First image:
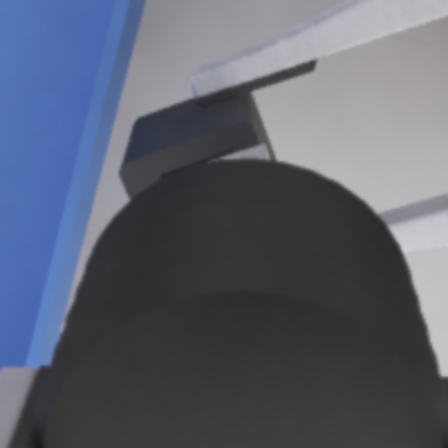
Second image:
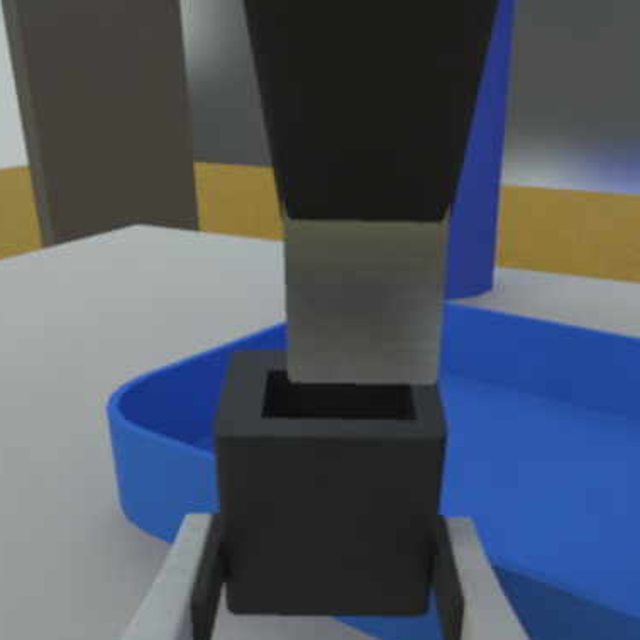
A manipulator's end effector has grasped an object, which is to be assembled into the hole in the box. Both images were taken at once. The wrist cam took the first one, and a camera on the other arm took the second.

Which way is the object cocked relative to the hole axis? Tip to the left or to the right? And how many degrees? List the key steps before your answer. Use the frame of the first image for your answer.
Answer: Tip at (250, 201)
50 mm back along its center line: (246, 350)
If it were straight, that would be at (260, 340)
The difference has a component of 13.6 px to the left
At about 8.69 px/mm, that's 13.6 / 8.69 = 1.6 mm
Its back end leans asin(1.6 / 50) = 2° that way, so its tip points to the right
Final answer: right, 2 deg
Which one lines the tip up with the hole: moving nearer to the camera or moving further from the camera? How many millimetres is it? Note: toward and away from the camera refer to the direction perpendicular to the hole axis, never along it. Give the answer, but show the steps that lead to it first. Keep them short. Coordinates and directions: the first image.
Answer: The first image: tip at (250, 201), hole at (218, 214)
The second image: tip at (362, 364), hole at (338, 394)
Let g be the gap along the axis, d the offset away from the first image's camera, and s the offset to the right in the first image
s ≈ 5.2 mm
In the first image it looks -2.1 mm out along the axis: 0.33 g + 0.94 d - 0.04 s = -2.1
In the second image it looks 3.6 mm out along the axis: 0.87 g + 0.16 d - 0.47 s = 3.6
Solving: g = 7.8 mm, d = -4.8 mm
Final answer: further, 4.8 mm
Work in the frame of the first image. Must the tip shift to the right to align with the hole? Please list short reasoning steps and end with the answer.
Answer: Tip at (250, 201), hole at (218, 214)
Gap along the axis ≈ 7.7 mm
Pushed straight in, it lands at (249, 186)
Its miss has a component of 32.0 px to the right
Scale that way ≈ 6.11 px/mm
Offset = 32.0 / 6.11 = 5.2 mm
Final answer: no
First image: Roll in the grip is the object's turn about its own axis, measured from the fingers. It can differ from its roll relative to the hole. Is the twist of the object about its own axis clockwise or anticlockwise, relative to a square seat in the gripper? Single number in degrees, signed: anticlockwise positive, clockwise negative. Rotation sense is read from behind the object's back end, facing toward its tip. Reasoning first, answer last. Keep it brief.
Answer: Across its tip, its midline runs from (221, 211) to (280, 192)
Square in the fingers, that would run from (219, 201) to (282, 202)
So it's rolled about 20° anticlockwise
Final answer: 20
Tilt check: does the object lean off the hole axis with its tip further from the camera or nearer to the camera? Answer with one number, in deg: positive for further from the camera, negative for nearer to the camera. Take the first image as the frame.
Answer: -1
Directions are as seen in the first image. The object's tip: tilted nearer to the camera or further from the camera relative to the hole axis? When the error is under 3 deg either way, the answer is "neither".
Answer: neither
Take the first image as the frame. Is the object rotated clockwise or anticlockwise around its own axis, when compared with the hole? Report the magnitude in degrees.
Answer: clockwise, 1 deg
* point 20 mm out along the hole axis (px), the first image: (217, 259)
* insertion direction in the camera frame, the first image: [-0.04, -0.39, 0.92]
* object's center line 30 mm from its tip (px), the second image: (368, 92)
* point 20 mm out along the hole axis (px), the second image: (341, 245)
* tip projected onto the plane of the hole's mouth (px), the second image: (360, 420)
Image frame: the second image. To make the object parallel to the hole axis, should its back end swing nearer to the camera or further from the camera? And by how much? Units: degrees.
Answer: nearer, 2 deg
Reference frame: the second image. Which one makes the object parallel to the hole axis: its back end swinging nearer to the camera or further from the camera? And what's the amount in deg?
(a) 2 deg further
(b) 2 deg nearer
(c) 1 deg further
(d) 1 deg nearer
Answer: b
